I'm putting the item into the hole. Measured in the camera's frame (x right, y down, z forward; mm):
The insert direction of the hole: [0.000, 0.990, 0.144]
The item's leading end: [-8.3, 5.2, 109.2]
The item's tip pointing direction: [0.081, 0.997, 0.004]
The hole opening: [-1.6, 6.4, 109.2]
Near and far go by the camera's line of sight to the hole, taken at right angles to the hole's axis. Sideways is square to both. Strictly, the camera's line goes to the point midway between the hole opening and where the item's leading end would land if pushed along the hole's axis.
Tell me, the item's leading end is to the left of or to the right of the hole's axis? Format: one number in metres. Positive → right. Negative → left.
-0.007

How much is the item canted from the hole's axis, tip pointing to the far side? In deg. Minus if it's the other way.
-8

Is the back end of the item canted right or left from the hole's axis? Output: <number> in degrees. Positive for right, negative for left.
-4

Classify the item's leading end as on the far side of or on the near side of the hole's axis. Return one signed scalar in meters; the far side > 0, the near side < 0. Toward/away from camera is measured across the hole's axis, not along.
0.000
